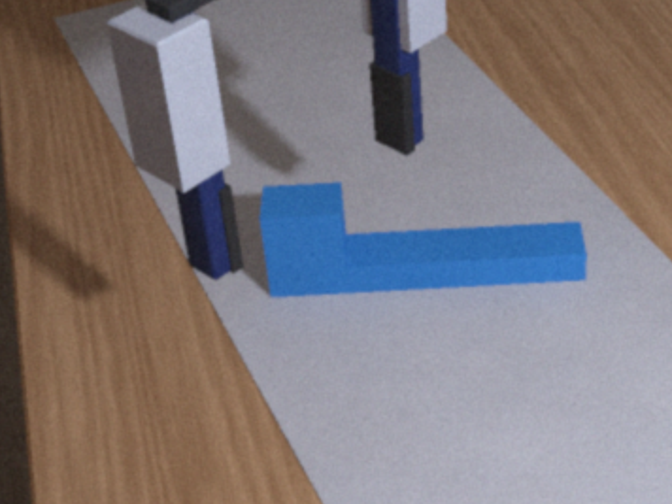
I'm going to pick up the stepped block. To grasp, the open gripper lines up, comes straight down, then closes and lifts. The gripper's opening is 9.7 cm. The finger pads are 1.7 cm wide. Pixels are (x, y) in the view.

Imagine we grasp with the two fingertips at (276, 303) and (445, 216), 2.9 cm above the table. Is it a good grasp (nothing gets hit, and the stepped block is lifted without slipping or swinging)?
No
